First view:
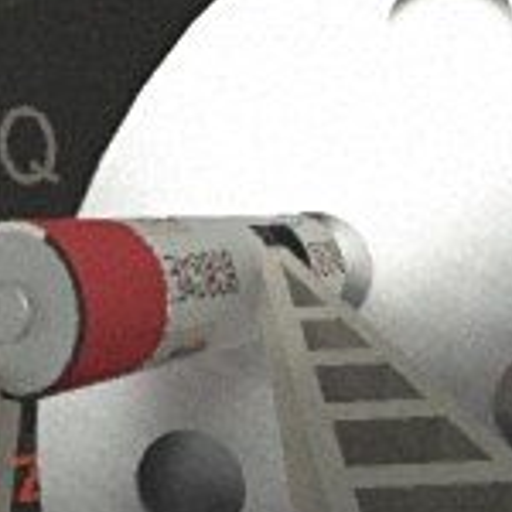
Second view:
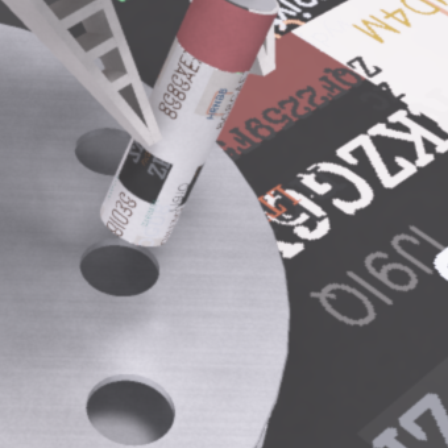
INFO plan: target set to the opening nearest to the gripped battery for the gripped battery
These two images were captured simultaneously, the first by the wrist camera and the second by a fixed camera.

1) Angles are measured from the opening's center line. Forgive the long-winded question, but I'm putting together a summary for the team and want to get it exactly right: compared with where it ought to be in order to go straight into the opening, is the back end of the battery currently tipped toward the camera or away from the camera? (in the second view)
Away

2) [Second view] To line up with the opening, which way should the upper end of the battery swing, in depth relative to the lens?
Toward the lens

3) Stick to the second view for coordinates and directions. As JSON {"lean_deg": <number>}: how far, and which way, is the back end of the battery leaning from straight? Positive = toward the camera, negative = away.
{"lean_deg": -12}

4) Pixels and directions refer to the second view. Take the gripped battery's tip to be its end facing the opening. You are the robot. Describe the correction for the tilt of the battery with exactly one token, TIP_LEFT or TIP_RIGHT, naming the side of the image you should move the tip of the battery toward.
TIP_RIGHT

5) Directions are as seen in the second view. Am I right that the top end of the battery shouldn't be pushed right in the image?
Yes

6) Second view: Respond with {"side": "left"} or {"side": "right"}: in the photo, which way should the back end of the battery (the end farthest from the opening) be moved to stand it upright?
{"side": "left"}

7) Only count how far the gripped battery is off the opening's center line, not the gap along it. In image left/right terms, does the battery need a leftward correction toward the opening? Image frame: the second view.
Yes

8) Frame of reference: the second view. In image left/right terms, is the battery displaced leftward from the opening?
No
